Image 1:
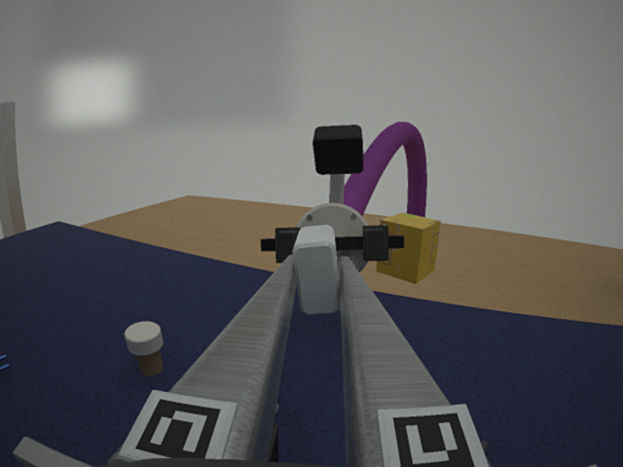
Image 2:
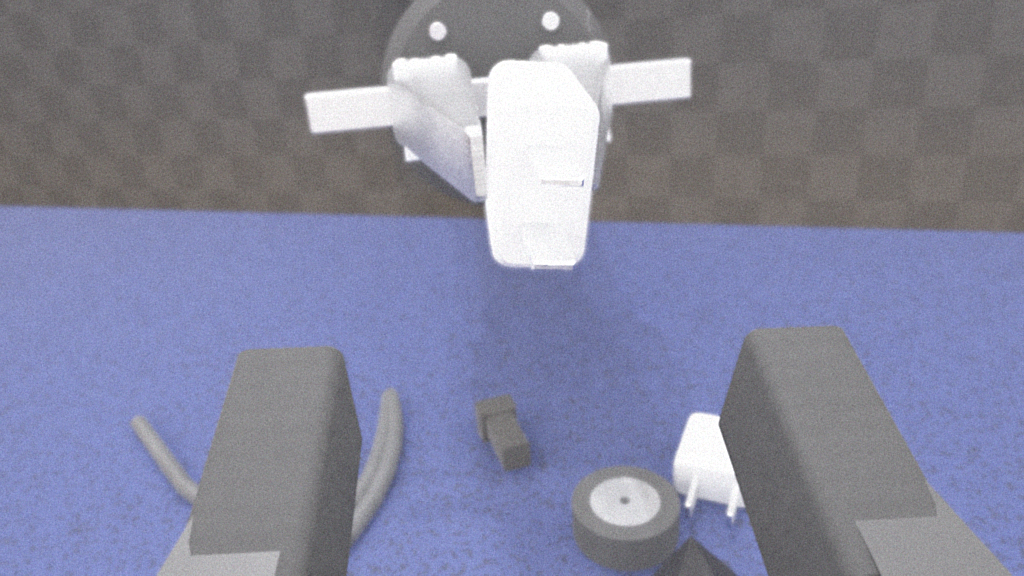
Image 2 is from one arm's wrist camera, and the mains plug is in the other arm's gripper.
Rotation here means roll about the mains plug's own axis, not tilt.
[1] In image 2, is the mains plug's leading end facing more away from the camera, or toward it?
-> Toward

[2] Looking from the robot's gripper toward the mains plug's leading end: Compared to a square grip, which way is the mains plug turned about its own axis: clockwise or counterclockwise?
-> Counterclockwise
